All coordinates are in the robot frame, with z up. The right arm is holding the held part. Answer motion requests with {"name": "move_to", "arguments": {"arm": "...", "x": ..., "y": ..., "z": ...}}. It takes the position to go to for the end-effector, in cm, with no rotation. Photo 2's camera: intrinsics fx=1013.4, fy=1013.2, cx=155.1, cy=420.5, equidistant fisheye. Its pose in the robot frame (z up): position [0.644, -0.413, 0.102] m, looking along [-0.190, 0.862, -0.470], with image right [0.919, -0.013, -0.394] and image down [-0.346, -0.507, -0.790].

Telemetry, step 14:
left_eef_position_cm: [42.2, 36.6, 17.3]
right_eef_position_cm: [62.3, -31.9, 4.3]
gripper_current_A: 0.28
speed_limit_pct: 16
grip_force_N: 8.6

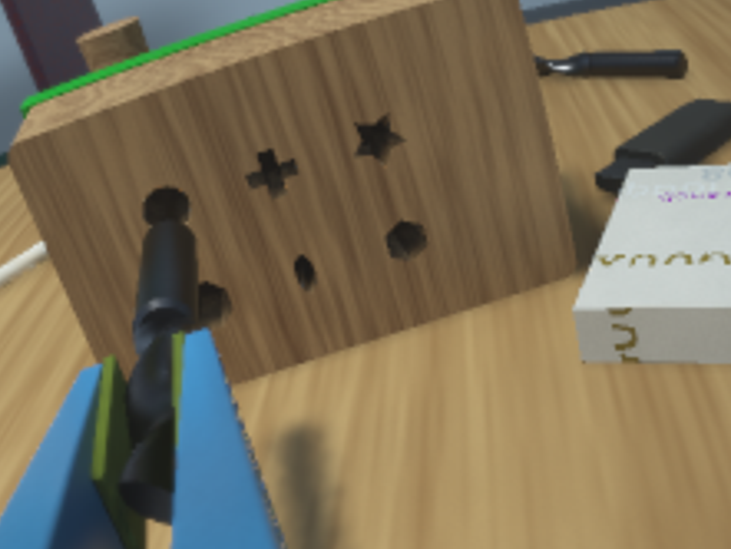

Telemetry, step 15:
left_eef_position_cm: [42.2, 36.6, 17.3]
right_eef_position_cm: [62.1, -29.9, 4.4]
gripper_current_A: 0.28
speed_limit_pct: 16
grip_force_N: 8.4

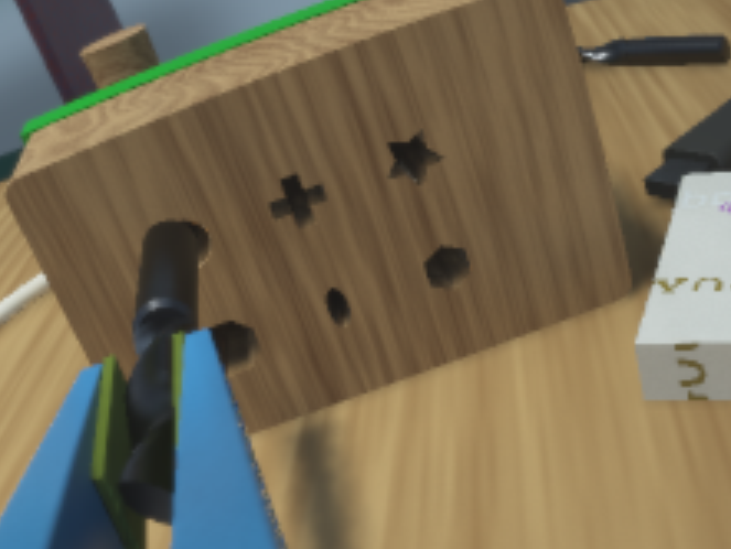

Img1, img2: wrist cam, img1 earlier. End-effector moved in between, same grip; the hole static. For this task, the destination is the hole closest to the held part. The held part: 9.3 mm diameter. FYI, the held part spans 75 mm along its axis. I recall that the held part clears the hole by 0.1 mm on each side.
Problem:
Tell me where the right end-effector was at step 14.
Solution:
[62.3, -31.9, 4.3]
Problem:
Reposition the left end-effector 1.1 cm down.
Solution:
{"name": "move_to", "arguments": {"arm": "left", "x": 42.2, "y": 36.6, "z": 16.2}}
